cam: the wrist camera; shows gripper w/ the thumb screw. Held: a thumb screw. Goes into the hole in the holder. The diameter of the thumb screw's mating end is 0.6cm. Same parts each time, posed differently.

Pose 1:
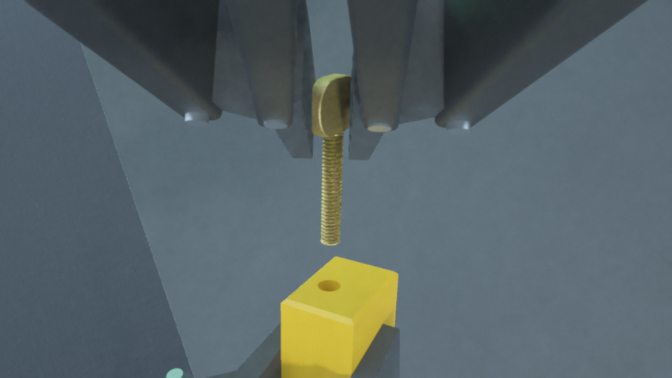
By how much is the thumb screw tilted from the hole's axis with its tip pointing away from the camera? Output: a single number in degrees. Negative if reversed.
0
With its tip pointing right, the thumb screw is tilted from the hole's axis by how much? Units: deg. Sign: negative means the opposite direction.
0
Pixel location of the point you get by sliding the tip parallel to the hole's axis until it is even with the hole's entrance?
(329, 285)
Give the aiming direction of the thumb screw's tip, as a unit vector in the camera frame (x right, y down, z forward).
[-0.03, 0.94, 0.34]

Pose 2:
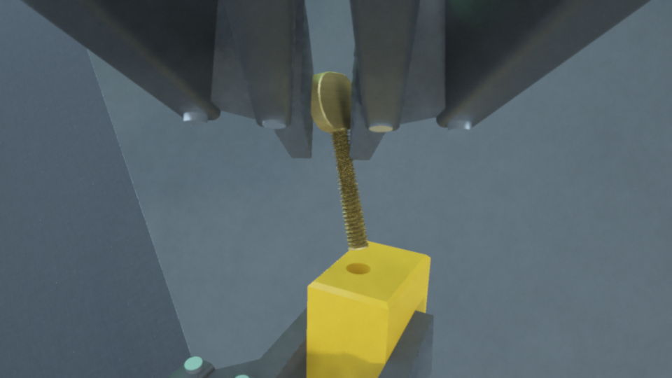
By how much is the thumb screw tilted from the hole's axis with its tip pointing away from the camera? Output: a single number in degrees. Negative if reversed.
-16
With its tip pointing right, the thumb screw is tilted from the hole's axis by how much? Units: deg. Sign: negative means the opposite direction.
12
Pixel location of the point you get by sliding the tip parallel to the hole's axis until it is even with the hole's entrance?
(357, 270)
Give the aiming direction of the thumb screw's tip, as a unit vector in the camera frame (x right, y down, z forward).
[0.16, 0.99, 0.05]

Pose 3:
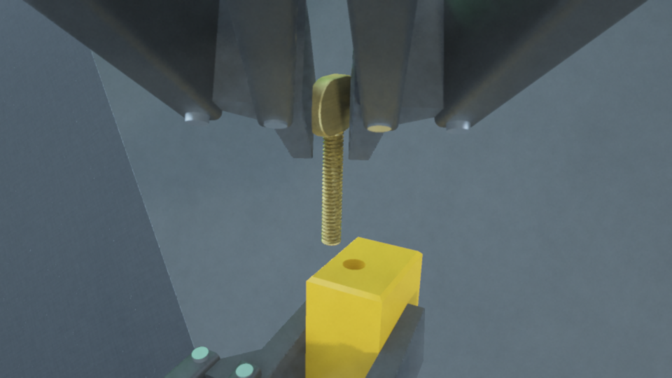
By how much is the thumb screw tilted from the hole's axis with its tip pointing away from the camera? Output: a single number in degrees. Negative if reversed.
0
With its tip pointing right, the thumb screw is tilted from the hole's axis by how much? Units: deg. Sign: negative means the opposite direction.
0
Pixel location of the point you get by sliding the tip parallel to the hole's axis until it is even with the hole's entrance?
(330, 264)
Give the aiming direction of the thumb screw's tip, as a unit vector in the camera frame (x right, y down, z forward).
[-0.02, 0.94, 0.34]

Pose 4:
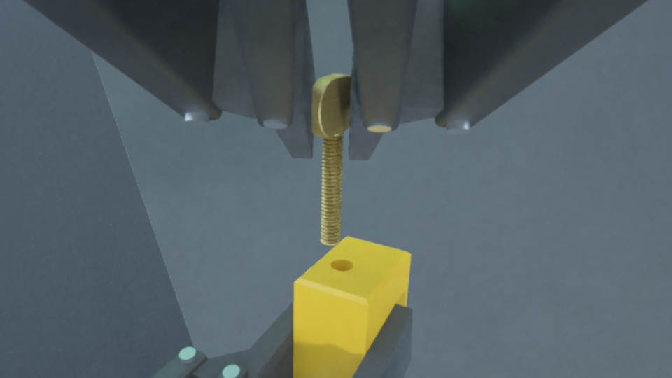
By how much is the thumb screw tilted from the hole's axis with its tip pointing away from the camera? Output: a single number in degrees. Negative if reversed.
-2
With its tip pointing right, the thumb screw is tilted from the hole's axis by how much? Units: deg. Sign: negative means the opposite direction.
0
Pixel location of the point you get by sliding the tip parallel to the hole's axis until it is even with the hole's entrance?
(329, 265)
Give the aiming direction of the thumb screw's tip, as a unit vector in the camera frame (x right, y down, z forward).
[-0.03, 0.94, 0.34]

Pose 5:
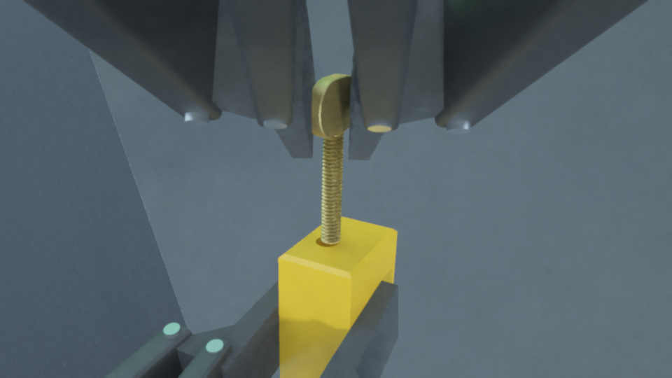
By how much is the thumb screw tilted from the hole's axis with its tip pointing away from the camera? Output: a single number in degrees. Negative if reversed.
0
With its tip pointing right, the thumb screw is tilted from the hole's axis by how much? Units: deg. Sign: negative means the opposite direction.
0
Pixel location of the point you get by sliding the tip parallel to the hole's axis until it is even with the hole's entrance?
(330, 243)
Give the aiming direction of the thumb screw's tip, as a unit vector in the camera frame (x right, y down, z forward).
[-0.03, 0.93, 0.37]

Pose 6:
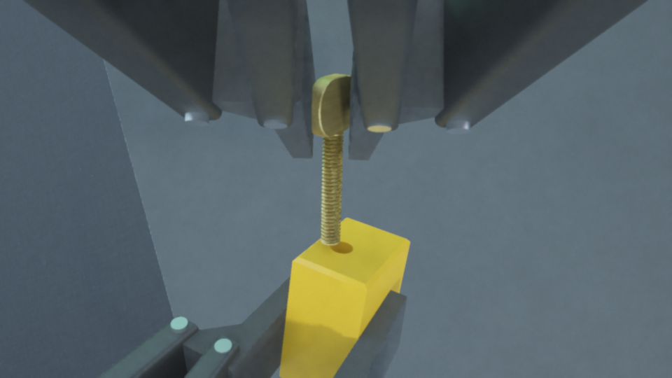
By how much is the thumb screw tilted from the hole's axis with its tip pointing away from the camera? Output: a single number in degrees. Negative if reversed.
-4
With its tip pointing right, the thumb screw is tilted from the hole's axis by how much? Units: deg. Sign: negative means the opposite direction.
6
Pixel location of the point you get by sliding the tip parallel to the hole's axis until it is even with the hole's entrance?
(329, 246)
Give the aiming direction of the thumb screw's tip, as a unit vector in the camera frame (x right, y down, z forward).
[-0.03, 0.94, 0.34]

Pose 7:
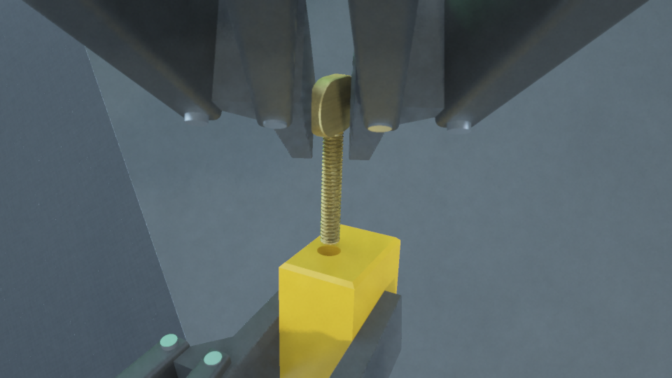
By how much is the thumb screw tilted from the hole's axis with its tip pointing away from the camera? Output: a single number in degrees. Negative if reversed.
0
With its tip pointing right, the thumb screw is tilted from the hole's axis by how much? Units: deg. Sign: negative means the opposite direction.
0
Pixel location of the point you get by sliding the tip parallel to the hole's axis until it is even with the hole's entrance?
(329, 246)
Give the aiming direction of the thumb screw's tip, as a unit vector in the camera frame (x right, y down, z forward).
[-0.03, 0.93, 0.35]

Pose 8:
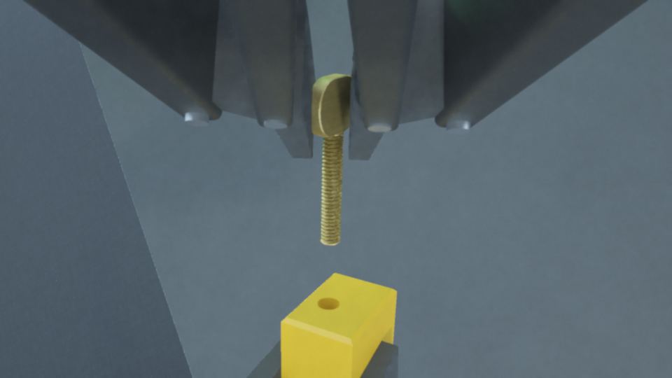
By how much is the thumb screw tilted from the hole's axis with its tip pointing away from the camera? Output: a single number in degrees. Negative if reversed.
0
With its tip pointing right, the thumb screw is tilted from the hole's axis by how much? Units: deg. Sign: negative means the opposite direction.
0
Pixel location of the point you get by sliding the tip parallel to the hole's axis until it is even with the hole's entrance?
(328, 303)
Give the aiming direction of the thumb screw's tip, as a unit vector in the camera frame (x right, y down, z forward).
[-0.03, 0.94, 0.34]
